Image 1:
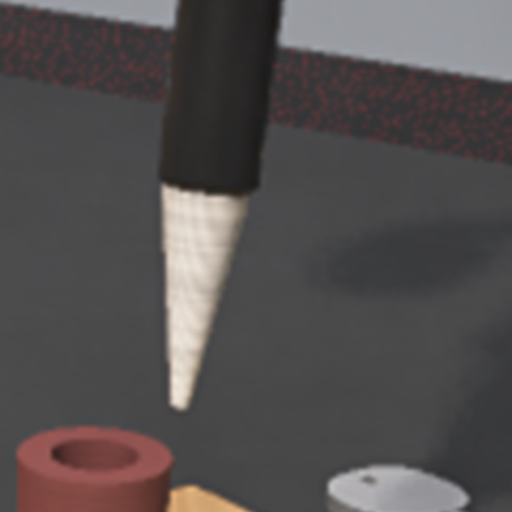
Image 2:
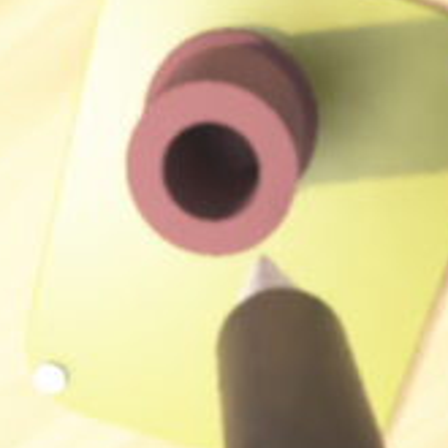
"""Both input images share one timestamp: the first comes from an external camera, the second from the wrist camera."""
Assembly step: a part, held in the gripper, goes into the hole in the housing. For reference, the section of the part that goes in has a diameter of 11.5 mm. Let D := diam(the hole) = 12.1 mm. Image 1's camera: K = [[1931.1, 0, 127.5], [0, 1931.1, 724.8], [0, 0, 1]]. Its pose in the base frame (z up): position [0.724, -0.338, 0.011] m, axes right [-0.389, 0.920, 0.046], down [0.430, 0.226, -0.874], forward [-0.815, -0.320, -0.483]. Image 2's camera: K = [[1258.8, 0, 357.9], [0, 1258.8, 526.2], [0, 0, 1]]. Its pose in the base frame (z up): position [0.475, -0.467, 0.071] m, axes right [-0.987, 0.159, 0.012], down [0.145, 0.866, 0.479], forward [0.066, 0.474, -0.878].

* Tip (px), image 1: [179, 404]
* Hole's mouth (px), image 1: [94, 454]
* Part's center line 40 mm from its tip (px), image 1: [218, 95]
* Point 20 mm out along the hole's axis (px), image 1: [100, 310]
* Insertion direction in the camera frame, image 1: [-0.05, 0.87, 0.48]
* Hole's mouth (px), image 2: [211, 172]
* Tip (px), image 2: [263, 263]
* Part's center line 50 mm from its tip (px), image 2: [300, 438]
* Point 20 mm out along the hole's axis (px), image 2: [194, 215]
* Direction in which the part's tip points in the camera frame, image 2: [-0.13, -0.48, 0.87]
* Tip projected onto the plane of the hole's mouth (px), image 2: [266, 246]
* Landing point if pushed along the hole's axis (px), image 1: [176, 456]

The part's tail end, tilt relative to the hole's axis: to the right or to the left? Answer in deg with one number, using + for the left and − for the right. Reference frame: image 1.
-3.7

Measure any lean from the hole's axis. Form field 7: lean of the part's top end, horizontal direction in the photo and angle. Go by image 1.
Right, 3.7°

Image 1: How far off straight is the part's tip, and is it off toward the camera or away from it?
5.7°, toward the camera

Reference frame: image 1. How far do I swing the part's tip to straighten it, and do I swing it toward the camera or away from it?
5.7°, away from the camera

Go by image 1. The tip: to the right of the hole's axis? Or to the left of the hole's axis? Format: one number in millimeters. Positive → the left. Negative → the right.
-11

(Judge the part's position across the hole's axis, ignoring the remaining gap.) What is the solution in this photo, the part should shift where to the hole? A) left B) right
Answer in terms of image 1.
A

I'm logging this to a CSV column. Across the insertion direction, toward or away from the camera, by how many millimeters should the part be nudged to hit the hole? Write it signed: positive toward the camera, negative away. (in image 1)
1

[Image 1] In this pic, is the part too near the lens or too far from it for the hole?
Too far
